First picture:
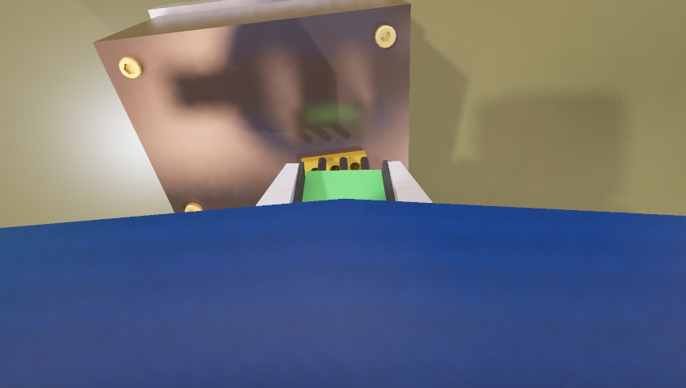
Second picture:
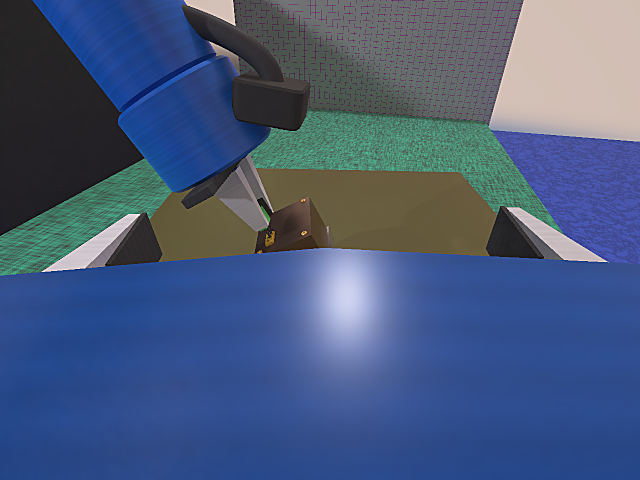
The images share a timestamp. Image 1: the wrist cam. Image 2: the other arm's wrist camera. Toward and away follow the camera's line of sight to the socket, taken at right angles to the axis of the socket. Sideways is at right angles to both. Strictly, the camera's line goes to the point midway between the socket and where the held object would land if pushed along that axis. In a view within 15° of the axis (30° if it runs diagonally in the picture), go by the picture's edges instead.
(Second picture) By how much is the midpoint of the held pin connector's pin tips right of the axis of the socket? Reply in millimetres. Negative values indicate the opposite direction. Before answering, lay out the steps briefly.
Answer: Leading end at [271, 233], socket at [269, 236]
Gap along the axis ≈ 2.8 mm
Pushed straight in, it lands at [273, 236]
Its miss has a component of 3.9 px right
Scale that way ≈ 1.28 px/mm
Offset = 3.9 / 1.28 = 3.0 mm
=> 3.0
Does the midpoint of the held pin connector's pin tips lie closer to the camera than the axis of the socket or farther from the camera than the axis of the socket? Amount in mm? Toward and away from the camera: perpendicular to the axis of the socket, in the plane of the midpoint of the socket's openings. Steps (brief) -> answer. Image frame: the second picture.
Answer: The second picture: leading end at [271, 233], socket at [269, 236]
The first picture: leading end at [343, 160], socket at [335, 170]
Let g be the gap along the axis, d the offset away from the second picture's camera, and s the offset to the right in the second picture
s ≈ 3.1 mm
In the second picture it looks 1.0 mm out along the axis: 0.9 g + 0.43 d = 1.0
In the first picture it looks 2.3 mm across the axis (right is positive): -0.94 d - 0.34 s = 2.3
Solving: g = 2.8 mm, d = -3.6 mm
=> 3.6 mm closer
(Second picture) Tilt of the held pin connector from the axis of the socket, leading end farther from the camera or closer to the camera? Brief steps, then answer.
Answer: If it were straight, the held pin connector would be seen about 65° from end-on
It's seen about 70° from end-on
Its tail end leans 70 - 65 = 5° farther from the camera, so its leading end points closer to the camera
=> closer
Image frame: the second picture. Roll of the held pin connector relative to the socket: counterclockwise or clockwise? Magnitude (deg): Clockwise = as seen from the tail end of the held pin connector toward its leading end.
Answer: 4 degrees clockwise
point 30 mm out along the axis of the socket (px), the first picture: [346, 252]
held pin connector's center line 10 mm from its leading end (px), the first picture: [343, 184]
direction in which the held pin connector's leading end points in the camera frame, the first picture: [-0.01, -0.62, 0.79]
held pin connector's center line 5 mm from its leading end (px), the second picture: [268, 228]
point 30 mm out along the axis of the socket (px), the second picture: [248, 206]
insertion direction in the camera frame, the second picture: [0.43, 0.74, 0.52]
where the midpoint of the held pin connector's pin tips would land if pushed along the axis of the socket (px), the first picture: [342, 154]
